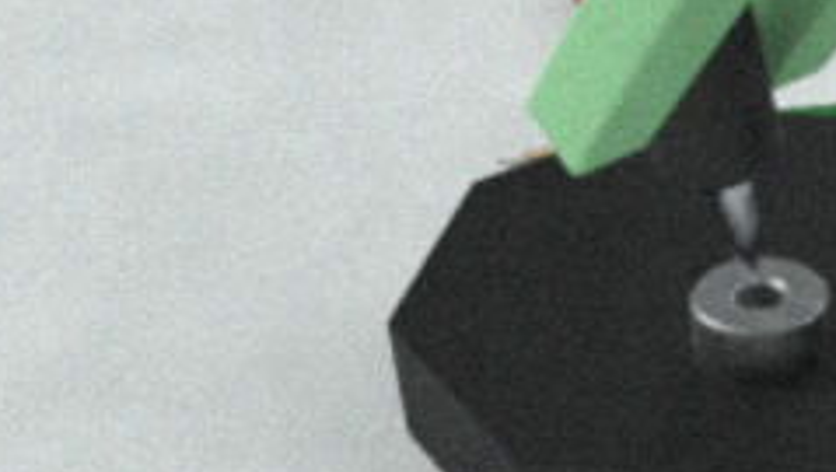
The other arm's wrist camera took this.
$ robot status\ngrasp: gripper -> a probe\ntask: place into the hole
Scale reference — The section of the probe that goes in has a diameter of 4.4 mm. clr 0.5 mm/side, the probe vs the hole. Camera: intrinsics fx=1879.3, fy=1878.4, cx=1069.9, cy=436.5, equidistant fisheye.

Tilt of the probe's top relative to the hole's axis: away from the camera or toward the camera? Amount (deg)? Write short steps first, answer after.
If it were straight, the probe would be seen about 57° from end-on
It's seen about 54° from end-on
Its top leans 57 - 54 = 3° toward the camera, so its bottom points away from the camera
So: toward, 3°
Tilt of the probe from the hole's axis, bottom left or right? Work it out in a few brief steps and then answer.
Bottom at (755, 282)
20 mm back along its center line: (713, 126)
If it were straight, that would be at (748, 116)
The difference has a component of 35.8 px left
At about 9.97 px/mm, that's 35.8 / 9.97 = 3.6 mm
Its top leans asin(3.6 / 20) = 10° that way, so its bottom points right
So: right
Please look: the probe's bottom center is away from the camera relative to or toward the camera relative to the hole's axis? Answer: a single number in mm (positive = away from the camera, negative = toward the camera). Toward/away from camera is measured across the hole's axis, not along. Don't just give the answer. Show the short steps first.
Bottom at (755, 282), hole at (759, 292)
Gap along the axis ≈ 3.6 mm
Pushed straight in, it lands at (757, 311)
Its miss has a component of 18.3 px toward the camera
Scale that way ≈ 5.14 px/mm
Offset = 18.3 / 5.14 = 3.6 mm
So: -3.6
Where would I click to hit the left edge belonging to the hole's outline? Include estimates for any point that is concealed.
(734, 293)
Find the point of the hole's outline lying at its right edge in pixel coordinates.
(783, 291)
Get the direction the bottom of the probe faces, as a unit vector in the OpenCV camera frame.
[0.11, 0.73, 0.68]
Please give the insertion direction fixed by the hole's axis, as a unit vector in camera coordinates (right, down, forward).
[-0.06, 0.79, 0.61]
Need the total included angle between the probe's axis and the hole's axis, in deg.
11°
